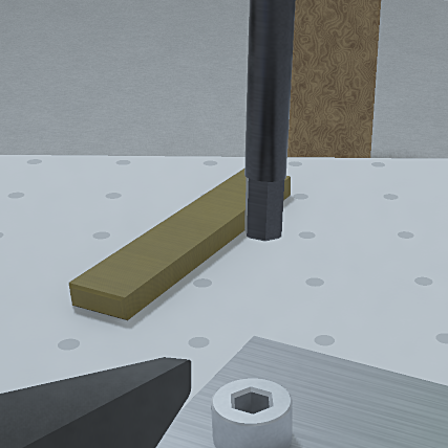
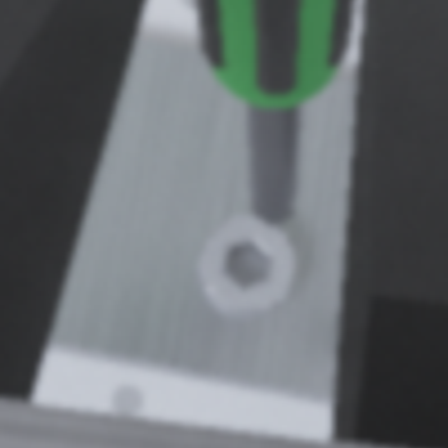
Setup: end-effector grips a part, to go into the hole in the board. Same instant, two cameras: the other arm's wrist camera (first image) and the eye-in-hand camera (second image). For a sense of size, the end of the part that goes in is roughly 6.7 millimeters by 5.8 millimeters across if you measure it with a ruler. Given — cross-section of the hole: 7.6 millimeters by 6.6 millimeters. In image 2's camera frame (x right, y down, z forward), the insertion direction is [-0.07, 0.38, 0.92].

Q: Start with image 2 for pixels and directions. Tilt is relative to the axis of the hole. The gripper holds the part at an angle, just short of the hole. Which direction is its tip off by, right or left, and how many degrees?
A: Right, 5.6 degrees
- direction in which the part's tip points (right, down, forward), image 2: [0.03, 0.40, 0.92]

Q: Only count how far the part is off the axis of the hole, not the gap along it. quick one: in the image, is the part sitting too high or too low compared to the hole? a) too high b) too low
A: a

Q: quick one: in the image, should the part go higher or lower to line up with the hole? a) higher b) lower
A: b
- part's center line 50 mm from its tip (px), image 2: (274, 115)
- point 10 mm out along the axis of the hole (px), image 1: (250, 356)
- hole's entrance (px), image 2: (248, 263)

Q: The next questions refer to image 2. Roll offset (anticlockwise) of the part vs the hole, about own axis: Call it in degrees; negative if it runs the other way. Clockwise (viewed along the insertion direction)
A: 3.2
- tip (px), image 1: (263, 235)
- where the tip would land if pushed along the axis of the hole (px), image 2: (252, 246)
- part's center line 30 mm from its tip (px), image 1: (270, 42)
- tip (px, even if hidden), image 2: (273, 205)
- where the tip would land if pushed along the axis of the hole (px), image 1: (264, 404)
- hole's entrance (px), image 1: (251, 400)
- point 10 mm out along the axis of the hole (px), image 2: (253, 252)

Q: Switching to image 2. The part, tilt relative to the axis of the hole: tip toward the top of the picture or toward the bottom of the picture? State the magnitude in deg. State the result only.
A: down, 1.3°

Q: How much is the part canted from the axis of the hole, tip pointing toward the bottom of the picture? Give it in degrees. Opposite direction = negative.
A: 1.3

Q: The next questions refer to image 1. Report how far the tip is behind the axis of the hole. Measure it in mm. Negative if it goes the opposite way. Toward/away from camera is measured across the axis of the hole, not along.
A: -1

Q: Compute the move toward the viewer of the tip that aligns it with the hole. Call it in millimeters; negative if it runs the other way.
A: -1
